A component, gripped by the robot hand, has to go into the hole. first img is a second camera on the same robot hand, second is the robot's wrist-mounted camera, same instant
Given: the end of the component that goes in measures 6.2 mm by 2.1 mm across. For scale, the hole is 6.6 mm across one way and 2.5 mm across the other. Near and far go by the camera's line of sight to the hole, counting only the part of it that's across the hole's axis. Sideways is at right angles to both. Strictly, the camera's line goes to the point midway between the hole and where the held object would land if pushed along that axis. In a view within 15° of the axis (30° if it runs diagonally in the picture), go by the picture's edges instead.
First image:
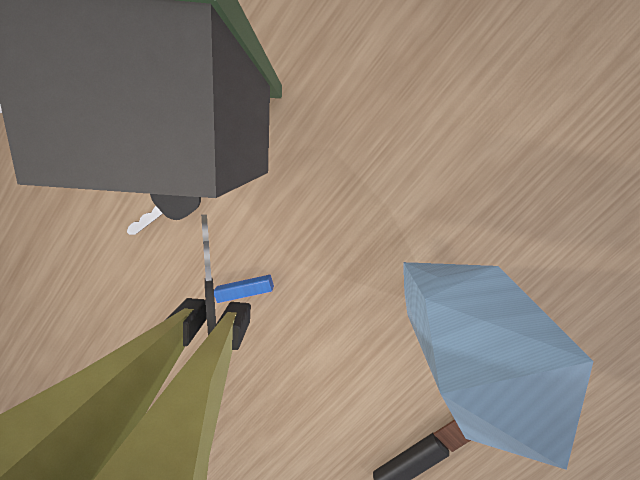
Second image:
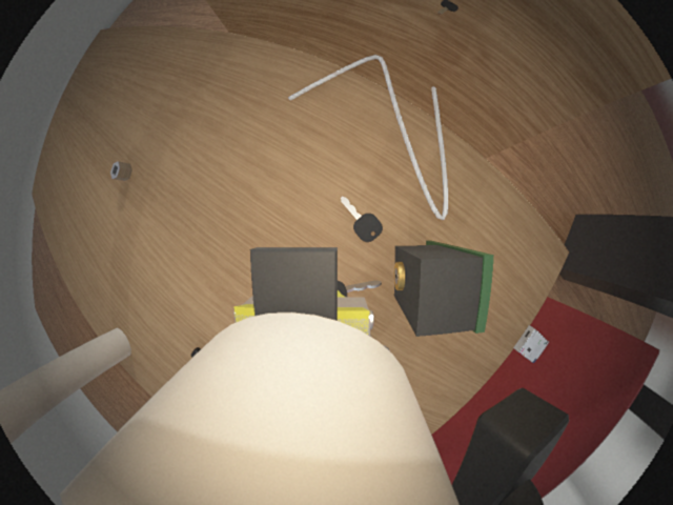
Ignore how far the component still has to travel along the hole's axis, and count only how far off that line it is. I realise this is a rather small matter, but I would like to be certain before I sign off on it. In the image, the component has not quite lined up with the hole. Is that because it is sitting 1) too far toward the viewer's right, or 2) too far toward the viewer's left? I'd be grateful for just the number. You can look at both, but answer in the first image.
1
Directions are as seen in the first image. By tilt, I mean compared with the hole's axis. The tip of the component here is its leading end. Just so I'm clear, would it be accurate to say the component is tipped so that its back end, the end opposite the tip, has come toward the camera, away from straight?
Yes
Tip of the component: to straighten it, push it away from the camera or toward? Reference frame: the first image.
Toward
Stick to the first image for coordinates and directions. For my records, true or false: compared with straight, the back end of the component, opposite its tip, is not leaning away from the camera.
True
